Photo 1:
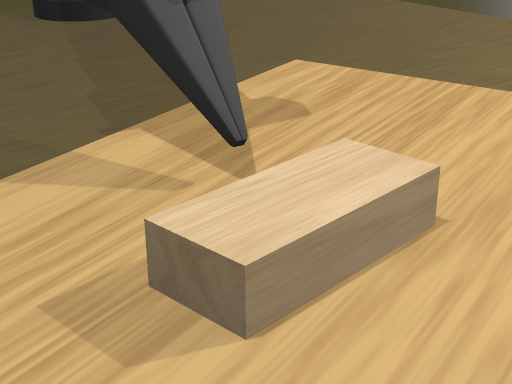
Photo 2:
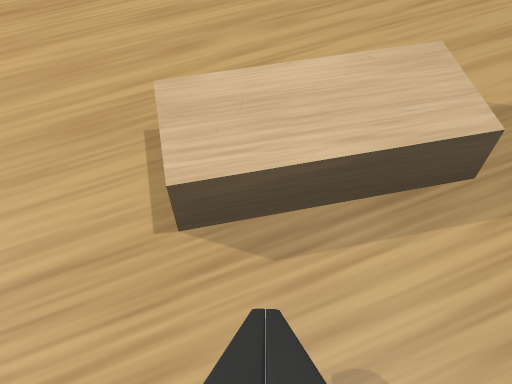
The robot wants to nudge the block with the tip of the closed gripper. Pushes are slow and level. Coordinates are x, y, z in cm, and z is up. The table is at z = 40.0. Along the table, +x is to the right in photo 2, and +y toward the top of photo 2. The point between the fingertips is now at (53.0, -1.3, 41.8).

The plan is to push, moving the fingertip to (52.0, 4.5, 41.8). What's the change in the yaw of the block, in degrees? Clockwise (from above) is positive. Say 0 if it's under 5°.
15

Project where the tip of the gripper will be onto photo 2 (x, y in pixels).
(231, 146)

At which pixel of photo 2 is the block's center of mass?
(317, 130)

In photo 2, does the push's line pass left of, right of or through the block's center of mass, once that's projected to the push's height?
Left of it
